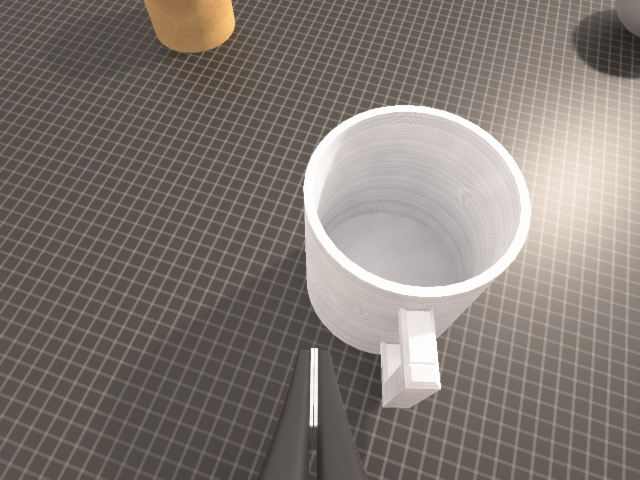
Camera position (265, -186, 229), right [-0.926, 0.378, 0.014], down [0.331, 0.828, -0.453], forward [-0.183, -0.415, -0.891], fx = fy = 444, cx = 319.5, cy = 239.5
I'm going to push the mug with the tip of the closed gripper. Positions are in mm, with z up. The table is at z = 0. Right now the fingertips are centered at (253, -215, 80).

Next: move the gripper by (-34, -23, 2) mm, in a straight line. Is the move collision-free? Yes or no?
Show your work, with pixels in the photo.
Path of the gripper's tip: (314, 359) to (376, 264)
Height above the table: 80 mm to 81 mm
After 28 mm, a finger hits the mug at (372, 285).
Answer: No
